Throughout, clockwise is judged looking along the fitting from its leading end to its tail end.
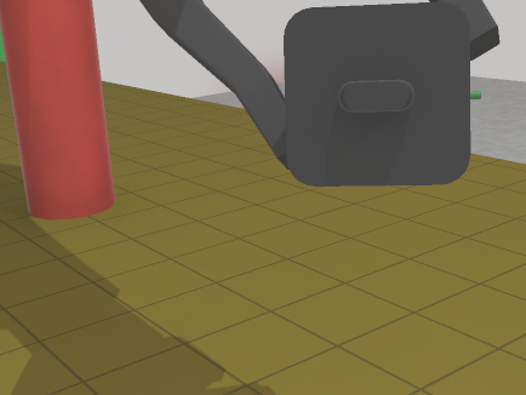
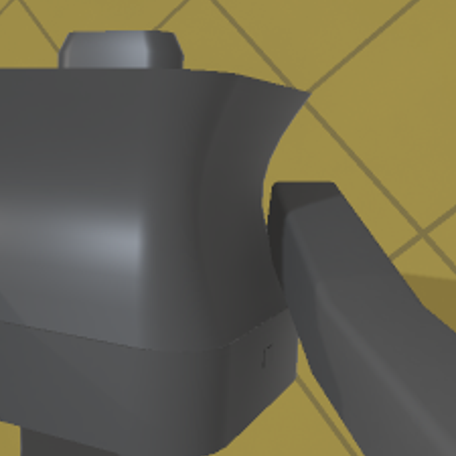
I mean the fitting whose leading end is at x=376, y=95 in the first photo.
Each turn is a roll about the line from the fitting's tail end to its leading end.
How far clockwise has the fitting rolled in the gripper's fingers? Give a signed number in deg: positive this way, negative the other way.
30
